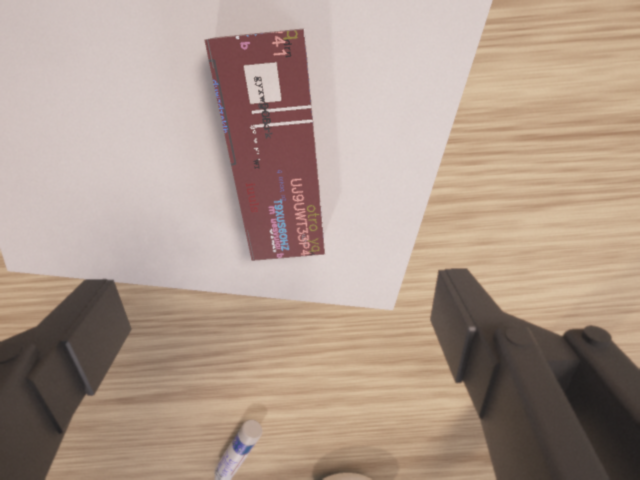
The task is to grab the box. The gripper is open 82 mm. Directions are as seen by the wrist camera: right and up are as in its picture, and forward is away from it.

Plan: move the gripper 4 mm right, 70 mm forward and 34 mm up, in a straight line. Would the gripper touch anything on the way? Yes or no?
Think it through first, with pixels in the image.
Path of the gripper's tip: [279, 299] to [303, 198]
Height above the table: 129 mm to 52 mm
Nothing is in the way.
Answer: No

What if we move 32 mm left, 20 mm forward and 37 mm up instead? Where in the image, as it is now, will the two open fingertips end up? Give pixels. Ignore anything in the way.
[56, 176] and [315, 169]

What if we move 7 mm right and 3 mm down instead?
[150, 314] and [459, 305]
